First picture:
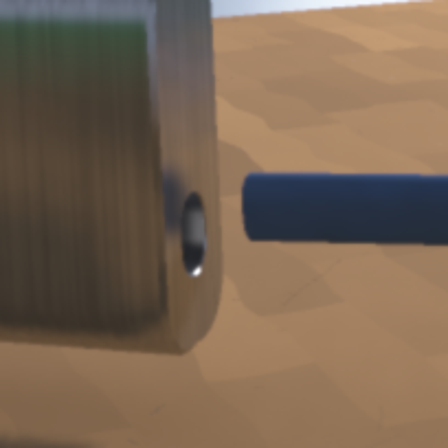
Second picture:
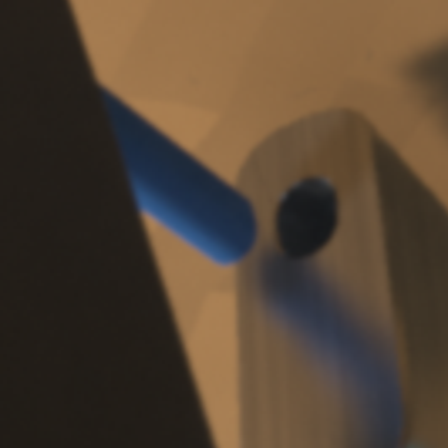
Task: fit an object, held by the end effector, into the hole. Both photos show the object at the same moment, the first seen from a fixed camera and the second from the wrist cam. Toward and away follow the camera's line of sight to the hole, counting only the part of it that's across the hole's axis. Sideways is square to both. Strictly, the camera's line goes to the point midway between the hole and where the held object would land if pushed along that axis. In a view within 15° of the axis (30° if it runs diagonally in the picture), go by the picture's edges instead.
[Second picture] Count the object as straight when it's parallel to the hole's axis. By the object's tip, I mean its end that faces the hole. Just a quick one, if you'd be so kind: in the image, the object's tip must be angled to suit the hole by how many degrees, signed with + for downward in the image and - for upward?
+3°
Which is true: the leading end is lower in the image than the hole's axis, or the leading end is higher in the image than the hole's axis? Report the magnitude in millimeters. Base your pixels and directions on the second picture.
lower, 6.1 mm
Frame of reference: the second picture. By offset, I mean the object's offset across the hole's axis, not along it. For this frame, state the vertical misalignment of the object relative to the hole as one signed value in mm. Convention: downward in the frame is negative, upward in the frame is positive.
-6.1 mm
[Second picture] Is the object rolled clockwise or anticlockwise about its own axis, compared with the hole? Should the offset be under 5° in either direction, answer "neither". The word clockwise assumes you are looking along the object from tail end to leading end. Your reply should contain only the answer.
anticlockwise
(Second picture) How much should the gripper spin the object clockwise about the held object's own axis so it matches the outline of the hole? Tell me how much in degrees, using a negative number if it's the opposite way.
9
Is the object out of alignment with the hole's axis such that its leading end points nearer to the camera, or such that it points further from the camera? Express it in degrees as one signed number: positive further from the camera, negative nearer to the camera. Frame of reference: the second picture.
-1
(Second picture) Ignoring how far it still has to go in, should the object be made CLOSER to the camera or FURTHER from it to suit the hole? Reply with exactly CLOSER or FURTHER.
CLOSER
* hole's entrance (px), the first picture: [194, 233]
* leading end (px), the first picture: [248, 206]
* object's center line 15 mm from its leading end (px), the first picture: [372, 208]
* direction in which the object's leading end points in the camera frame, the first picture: [-0.97, 0.02, 0.25]
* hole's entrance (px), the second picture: [305, 217]
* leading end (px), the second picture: [233, 231]
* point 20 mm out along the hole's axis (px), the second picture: [203, 119]
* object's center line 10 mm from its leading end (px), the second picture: [176, 188]
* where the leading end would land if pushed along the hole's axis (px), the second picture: [255, 251]
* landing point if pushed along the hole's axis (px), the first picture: [212, 204]
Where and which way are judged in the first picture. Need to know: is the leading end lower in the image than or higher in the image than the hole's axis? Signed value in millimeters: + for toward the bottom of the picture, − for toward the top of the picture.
-3.4
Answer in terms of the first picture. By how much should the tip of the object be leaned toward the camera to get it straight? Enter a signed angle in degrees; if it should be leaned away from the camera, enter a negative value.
-3°
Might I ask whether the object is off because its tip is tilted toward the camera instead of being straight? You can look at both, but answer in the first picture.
Yes
